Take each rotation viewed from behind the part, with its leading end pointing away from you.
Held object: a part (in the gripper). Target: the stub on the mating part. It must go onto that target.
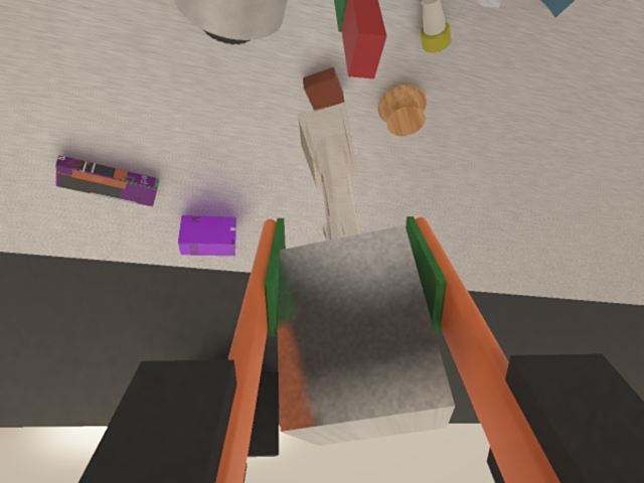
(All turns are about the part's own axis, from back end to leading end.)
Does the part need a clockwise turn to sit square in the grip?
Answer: yes
